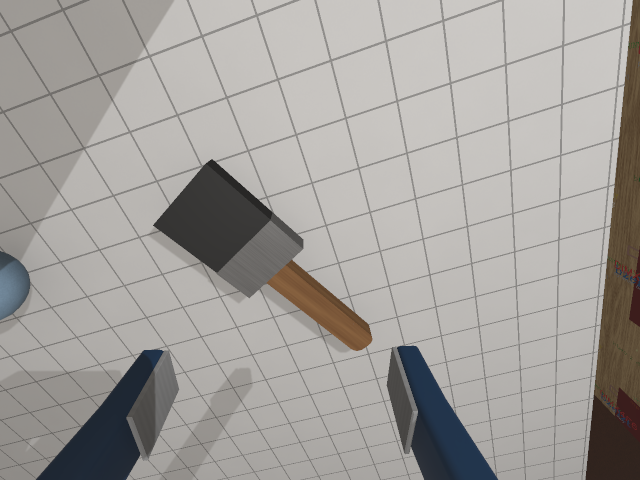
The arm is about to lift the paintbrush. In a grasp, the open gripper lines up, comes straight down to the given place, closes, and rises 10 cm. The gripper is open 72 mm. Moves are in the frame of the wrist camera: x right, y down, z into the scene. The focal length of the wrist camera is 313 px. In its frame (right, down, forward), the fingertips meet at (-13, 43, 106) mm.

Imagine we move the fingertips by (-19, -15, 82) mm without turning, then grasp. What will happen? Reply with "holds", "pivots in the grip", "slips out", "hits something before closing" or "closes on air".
closes on air

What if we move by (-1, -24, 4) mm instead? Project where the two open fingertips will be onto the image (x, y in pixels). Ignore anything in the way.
(176, 296) and (383, 293)

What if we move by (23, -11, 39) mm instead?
(264, 310) and (419, 308)

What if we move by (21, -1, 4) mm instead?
(241, 363) and (447, 359)

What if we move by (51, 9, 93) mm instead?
(323, 322) and (436, 321)

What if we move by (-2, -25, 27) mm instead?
(199, 282) and (369, 280)

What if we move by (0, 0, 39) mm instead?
(214, 334) and (370, 332)

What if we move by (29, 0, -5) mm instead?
(258, 376) and (481, 372)

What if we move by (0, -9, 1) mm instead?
(176, 340) and (388, 337)
